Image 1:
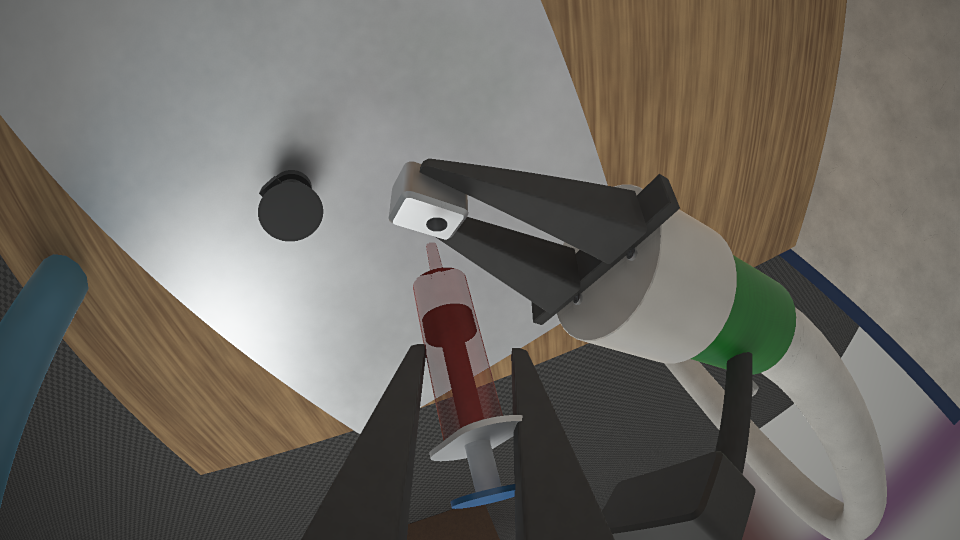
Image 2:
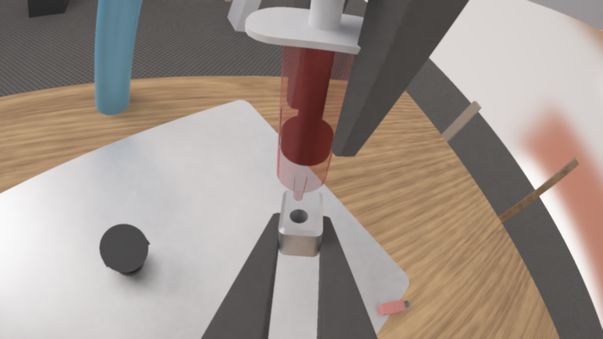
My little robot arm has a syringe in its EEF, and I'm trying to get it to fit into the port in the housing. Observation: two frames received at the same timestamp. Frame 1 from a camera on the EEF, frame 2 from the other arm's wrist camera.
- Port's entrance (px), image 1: [436, 224]
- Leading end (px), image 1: [431, 245]
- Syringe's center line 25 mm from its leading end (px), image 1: [446, 311]
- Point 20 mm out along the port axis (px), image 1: [436, 273]
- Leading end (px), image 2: [297, 197]
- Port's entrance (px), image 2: [298, 216]
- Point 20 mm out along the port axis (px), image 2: [301, 177]
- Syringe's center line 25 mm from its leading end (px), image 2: [304, 150]
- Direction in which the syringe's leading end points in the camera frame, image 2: [-0.09, 0.63, 0.77]
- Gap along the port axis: 9.1 mm
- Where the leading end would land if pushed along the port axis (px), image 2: [297, 213]
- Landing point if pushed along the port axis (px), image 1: [431, 224]

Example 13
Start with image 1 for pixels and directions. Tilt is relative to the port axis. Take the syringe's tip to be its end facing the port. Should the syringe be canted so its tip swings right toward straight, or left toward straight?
Right

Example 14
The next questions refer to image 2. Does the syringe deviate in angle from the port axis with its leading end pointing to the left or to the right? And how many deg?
3° left

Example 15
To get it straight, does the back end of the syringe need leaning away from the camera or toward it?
Away from the camera
